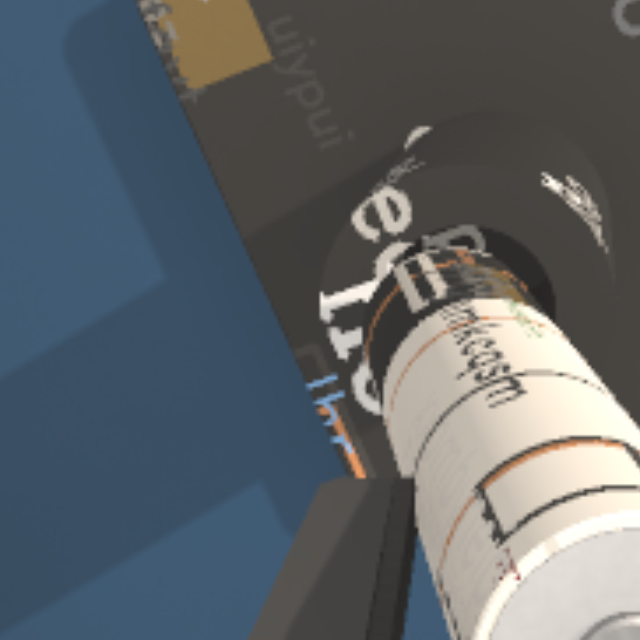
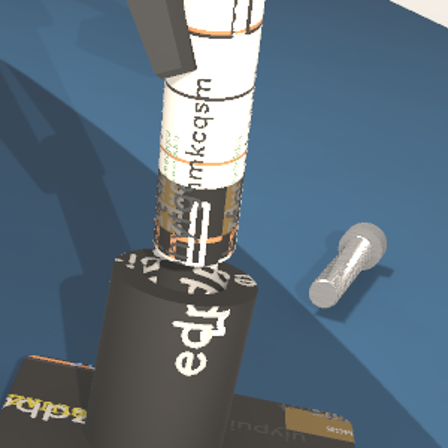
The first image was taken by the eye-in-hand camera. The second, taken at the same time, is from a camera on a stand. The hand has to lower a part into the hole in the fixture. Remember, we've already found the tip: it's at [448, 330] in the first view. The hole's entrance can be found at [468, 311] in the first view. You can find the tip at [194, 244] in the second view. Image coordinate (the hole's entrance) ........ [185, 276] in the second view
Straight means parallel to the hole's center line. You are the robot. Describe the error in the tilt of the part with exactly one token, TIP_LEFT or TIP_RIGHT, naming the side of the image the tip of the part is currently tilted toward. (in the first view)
TIP_LEFT
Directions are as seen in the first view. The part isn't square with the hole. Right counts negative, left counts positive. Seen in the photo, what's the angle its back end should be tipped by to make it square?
14°
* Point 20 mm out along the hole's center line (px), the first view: [449, 370]
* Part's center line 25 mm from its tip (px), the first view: [493, 415]
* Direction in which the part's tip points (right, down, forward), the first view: [-0.25, -0.25, 0.94]
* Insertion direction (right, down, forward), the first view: [0.01, -0.25, 0.97]
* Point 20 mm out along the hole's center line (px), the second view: [202, 191]
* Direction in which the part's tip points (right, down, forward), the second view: [0.00, 0.78, 0.62]
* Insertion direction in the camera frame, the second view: [-0.14, 0.89, 0.43]
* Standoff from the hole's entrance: 7.3 mm
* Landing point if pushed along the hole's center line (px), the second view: [188, 274]
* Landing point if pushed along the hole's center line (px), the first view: [455, 311]
